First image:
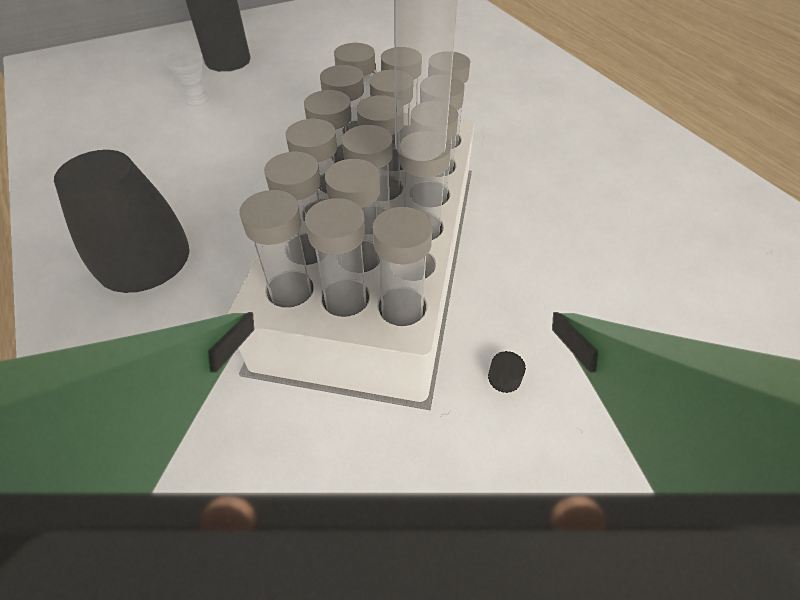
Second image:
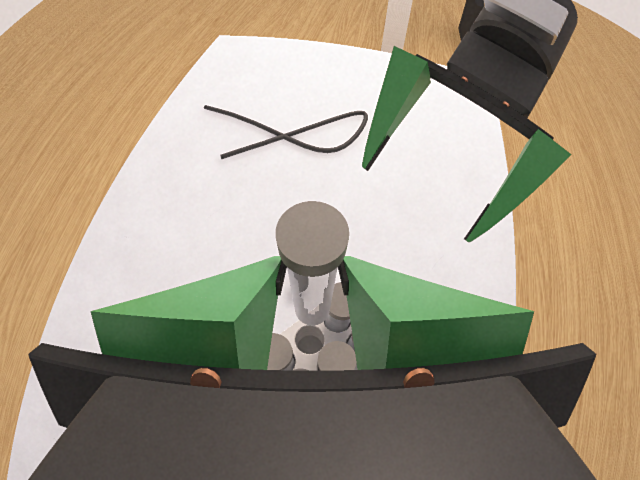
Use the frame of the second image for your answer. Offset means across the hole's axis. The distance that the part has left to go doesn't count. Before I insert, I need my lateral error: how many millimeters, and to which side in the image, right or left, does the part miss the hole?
2.2 mm, right
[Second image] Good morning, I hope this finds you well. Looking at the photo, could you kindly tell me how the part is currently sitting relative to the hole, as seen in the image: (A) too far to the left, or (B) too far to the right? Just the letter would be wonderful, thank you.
B
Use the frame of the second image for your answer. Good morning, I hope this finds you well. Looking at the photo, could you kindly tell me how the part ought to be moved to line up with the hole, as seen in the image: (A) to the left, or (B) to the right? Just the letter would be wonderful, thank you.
A
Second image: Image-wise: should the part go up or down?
Down
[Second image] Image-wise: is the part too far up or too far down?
Too far up
